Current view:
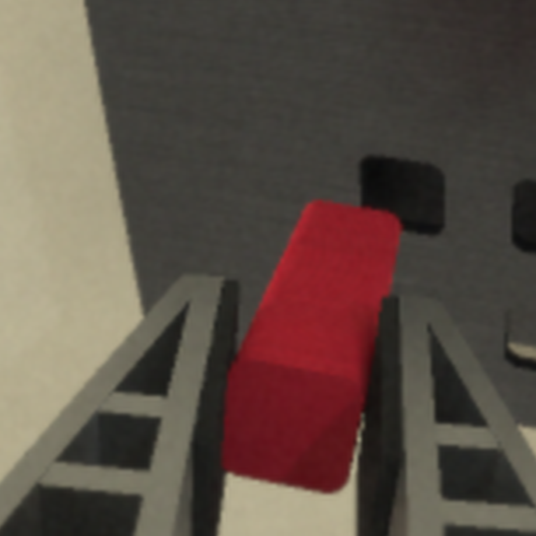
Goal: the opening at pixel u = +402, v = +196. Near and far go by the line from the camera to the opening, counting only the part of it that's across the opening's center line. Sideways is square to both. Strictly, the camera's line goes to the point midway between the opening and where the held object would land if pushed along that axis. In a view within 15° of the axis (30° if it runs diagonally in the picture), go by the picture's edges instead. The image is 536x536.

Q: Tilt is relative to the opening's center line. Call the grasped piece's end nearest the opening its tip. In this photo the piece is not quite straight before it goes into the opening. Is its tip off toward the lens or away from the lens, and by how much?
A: Away from the lens, 21°
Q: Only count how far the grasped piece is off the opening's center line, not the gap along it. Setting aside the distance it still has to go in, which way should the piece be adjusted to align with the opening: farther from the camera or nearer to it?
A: Farther
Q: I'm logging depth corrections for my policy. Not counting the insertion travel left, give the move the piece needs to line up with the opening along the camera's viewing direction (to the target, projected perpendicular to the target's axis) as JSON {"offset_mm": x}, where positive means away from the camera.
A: {"offset_mm": 6}
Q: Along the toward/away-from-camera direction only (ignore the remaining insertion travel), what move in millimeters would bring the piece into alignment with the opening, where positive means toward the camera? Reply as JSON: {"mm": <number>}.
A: {"mm": -6}
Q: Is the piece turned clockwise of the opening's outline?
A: Yes.
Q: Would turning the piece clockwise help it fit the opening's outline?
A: No.
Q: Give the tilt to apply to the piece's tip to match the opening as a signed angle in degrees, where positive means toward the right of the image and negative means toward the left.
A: +4°
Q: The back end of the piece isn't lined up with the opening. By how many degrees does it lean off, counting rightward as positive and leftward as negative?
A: +4°
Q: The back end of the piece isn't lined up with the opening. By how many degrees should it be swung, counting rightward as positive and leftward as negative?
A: -4°
